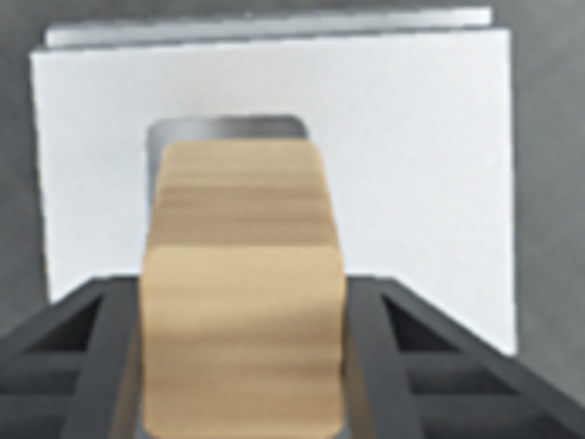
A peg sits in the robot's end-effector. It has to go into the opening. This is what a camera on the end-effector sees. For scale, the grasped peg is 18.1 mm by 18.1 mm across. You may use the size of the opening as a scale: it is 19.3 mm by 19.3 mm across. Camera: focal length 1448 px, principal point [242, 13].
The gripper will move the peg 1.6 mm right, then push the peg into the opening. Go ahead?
No. That move goes the wrong way. Turn the peg 3 degrees counterclockwise, as seen from its rear end. Move the peg 1.6 mm left. Then push it straight in.
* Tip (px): [242, 217]
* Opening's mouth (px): [229, 197]
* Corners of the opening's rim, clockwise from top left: [142, 122], [307, 114], [314, 271], [152, 279]
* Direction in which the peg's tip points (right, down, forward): [0.00, -0.17, 0.99]
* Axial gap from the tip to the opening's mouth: 7.0 mm
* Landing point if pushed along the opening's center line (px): [242, 198]
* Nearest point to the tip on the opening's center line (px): [228, 215]
